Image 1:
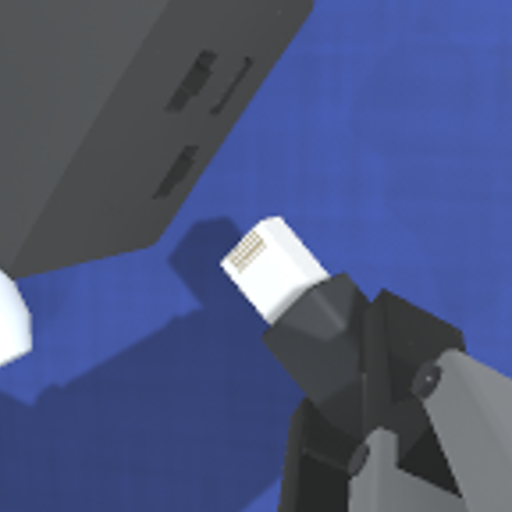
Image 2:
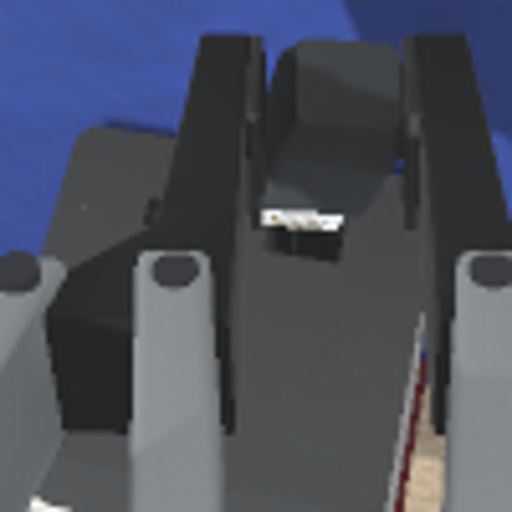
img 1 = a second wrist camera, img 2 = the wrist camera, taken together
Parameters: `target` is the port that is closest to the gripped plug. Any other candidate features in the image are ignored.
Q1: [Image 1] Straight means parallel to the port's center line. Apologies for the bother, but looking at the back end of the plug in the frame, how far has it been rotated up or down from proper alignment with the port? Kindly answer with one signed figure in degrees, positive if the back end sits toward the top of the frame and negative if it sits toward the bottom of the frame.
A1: -12.0°
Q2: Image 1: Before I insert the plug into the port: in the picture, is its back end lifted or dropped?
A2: Dropped
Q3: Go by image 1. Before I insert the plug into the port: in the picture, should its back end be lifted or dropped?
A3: Lifted
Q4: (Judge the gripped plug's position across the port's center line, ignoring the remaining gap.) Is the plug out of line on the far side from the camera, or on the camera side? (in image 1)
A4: On the camera side, 4.5 mm.
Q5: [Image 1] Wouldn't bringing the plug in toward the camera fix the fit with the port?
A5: No
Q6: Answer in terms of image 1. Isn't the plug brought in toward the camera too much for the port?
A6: Yes
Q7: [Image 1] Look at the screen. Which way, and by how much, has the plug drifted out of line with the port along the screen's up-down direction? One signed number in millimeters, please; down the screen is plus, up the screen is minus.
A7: +1.5 mm
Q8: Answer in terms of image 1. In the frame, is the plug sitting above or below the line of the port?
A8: Below
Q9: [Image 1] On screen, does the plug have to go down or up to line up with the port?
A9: Up
